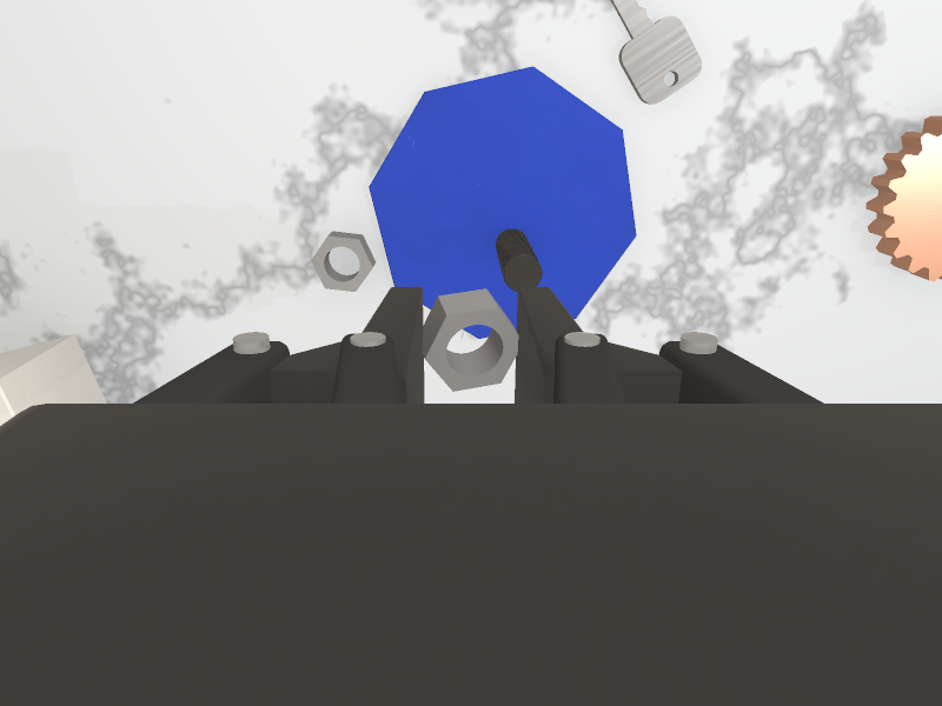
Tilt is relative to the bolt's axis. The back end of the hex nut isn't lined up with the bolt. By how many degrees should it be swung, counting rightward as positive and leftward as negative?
-12°

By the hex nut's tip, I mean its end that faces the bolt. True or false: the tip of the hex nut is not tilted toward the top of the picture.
False

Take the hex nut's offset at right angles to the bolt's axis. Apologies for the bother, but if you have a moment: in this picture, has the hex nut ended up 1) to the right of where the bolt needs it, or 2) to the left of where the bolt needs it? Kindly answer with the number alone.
2

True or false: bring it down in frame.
False

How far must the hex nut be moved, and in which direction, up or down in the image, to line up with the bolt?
0.8 mm up
